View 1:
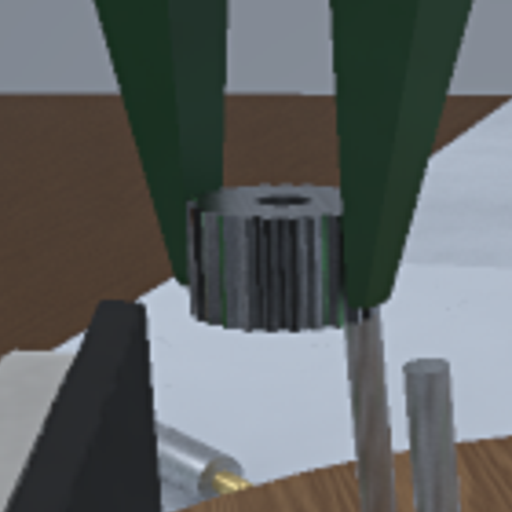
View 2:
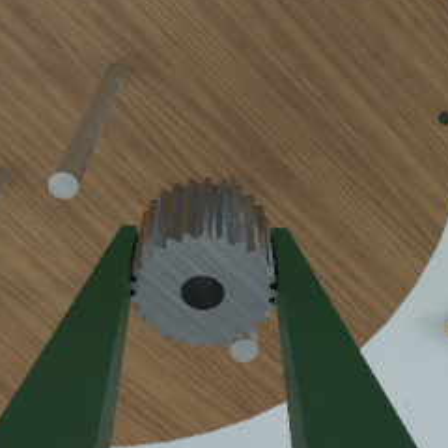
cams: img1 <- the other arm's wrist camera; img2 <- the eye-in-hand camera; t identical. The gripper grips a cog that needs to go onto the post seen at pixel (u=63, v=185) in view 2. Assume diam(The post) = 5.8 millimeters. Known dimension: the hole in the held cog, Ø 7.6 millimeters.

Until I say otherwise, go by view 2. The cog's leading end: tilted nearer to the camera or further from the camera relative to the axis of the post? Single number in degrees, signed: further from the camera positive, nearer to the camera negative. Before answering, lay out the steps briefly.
Leading end at [205, 232]
10 mm back along its center line: [203, 271]
If it were straight, that would be at [204, 266]
The difference has a component of 4.8 px further from the camera
At about 4.83 px/mm, that's 4.8 / 4.83 = 1.0 mm
Its tail end leans asin(1.0 / 10) = 6° that way, so its leading end points nearer to the camera
So: -6
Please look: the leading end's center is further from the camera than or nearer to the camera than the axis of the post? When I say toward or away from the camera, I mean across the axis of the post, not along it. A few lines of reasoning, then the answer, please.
View 2: leading end at [205, 232], post at [63, 185]
View 1: leading end at [286, 310], post at [426, 365]
Let g be the gap along the axis, d the offset away from view 2's camera, and s the offset to the right in view 2
s ≈ 28.9 mm
In view 2 it looks -2.1 mm out along the axis: 0.55 g + 0.81 d - 0.18 s = -2.1
In view 1 it looks 8.9 mm out along the axis: 0.94 g + 0.24 d + 0.24 s = 8.9
Solving: g = 1.3 mm, d = 2.9 mm
So: Further
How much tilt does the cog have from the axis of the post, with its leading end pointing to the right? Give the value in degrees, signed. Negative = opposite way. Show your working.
Leading end at [205, 232]
10 mm back along its center line: [203, 271]
If it were straight, that would be at [204, 266]
The difference has a component of 0.0 px to the right
At about 5.57 px/mm, that's 0.0 / 5.57 = 0.0 mm
Its tail end leans asin(0.0 / 10) = 0° that way
So: 0
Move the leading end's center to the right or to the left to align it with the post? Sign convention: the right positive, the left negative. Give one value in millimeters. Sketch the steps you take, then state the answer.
Leading end at [205, 232], post at [63, 185]
Gap along the axis ≈ 1.4 mm
Pushed straight on, it lands at [205, 228]
Its miss has a component of 147.7 px to the right
Scale that way ≈ 5.11 px/mm
Offset = 147.7 / 5.11 = 28.9 mm
So: -28.9
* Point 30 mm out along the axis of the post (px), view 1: [408, 126]
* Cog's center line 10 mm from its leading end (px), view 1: [284, 236]
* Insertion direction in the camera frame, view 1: [0.05, 0.93, 0.36]
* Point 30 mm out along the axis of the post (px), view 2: [11, 297]
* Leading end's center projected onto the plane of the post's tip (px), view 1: [287, 320]
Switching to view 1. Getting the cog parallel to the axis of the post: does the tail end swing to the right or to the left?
Left
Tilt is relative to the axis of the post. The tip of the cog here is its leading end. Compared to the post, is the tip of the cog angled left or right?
Left.
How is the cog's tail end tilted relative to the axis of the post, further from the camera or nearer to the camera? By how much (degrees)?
4 deg further
